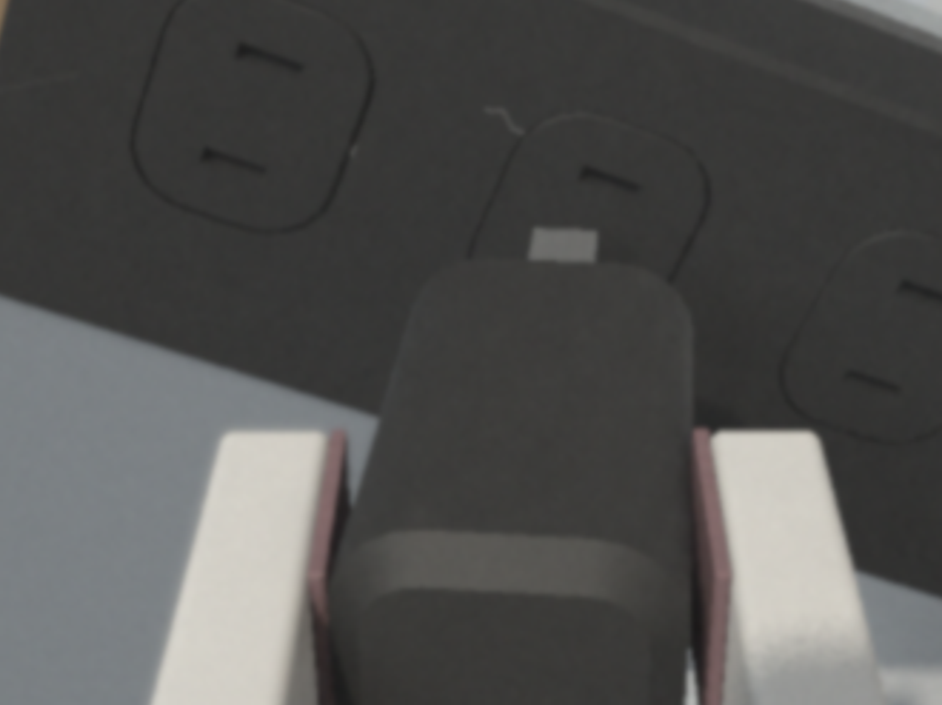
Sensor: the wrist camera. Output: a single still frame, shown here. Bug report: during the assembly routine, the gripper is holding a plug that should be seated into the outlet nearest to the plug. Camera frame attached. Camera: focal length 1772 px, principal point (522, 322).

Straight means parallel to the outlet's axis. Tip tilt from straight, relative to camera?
5° away from the camera.
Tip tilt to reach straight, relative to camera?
5° toward the camera.
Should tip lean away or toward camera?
toward
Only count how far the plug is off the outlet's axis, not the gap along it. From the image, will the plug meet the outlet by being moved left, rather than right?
No
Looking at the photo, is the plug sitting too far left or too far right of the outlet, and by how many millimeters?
Too far left, 2 mm
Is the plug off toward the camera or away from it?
away
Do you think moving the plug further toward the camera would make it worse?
No
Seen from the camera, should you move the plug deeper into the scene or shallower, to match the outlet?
Shallower
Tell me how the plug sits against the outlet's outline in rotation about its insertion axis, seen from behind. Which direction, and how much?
Counterclockwise, 22 degrees
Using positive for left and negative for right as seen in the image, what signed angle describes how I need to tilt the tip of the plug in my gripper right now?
4°
